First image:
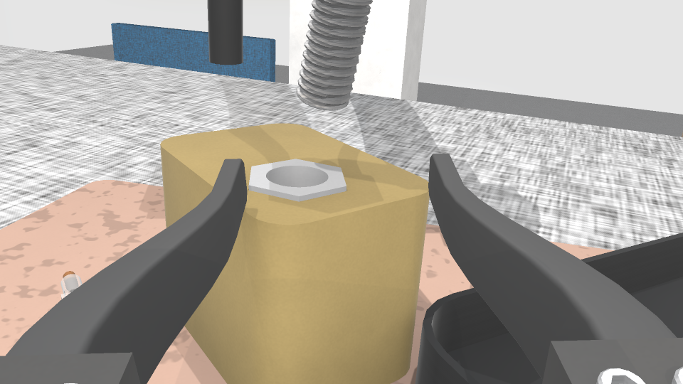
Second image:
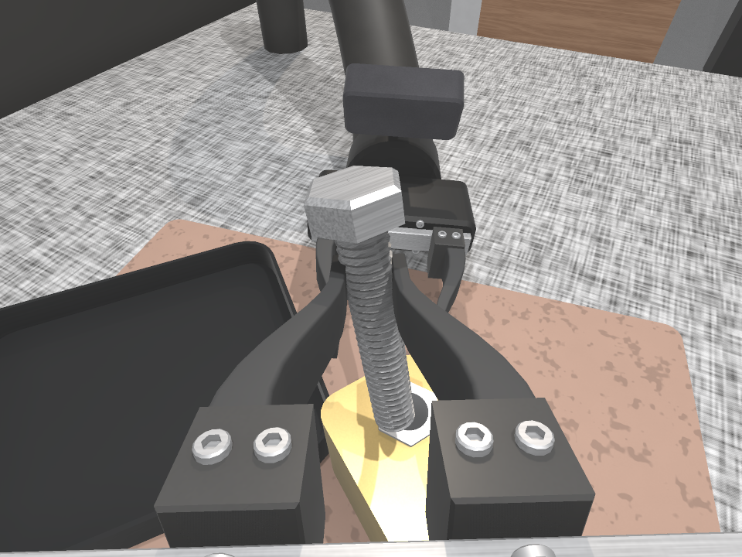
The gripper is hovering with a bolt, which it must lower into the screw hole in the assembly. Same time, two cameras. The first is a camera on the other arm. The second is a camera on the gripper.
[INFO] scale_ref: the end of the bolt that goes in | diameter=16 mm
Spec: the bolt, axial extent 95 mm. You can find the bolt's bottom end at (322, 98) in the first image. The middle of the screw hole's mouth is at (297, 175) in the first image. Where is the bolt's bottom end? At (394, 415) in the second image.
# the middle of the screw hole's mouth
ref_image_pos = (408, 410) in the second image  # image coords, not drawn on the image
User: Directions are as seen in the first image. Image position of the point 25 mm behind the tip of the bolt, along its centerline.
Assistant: (339, 13)
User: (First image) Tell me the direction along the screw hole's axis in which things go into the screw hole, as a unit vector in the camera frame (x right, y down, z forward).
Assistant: [-0.05, 0.93, 0.36]
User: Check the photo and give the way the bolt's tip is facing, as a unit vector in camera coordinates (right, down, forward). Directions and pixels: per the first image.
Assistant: [-0.20, 0.80, 0.56]
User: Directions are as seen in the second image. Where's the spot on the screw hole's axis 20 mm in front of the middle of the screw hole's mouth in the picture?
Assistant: (410, 388)
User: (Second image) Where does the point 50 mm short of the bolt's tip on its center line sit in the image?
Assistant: (375, 313)
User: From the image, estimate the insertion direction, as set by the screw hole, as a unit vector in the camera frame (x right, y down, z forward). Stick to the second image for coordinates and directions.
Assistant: [0.01, 0.67, 0.74]
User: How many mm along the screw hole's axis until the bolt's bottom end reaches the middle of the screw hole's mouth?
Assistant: 20 mm
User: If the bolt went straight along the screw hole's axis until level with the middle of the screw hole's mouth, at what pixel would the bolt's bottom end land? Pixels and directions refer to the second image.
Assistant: (393, 436)
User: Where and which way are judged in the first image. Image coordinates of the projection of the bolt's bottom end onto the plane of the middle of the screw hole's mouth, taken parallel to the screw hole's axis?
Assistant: (319, 163)
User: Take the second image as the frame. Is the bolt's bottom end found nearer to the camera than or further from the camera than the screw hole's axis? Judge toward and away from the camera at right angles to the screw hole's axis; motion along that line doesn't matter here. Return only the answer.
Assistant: Nearer
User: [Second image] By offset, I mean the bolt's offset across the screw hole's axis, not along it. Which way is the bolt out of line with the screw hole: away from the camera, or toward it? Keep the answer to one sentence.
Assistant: It is out of line toward the camera.
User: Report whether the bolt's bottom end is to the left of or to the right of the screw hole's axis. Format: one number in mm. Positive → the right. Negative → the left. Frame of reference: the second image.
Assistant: -5
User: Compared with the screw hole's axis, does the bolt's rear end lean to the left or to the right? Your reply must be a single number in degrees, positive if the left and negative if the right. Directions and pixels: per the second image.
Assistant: 9
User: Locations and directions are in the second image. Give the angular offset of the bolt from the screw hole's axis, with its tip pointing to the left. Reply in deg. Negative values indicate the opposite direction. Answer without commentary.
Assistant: -9
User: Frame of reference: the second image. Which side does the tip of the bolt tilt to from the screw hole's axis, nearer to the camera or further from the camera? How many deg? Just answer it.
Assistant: Nearer, 13 degrees
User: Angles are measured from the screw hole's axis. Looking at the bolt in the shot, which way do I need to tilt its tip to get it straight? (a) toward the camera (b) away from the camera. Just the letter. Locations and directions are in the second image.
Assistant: b
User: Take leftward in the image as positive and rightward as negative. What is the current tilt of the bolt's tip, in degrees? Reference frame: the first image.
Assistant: 8°
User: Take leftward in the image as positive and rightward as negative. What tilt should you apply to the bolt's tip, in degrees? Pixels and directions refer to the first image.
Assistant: -8°
